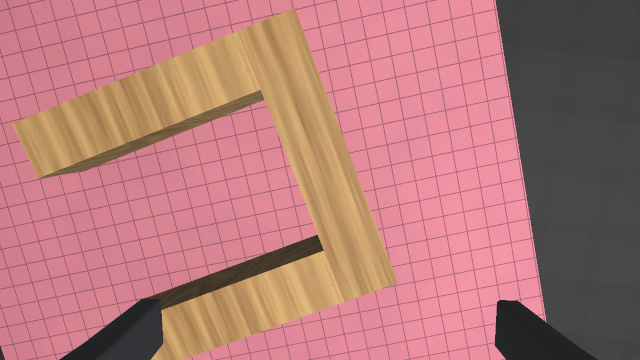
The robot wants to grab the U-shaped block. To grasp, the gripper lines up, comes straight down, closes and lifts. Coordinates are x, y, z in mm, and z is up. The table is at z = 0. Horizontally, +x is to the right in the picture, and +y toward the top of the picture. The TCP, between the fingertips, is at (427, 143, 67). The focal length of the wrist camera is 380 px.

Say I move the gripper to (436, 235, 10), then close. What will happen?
A finger hits the U-shaped block on the way in.
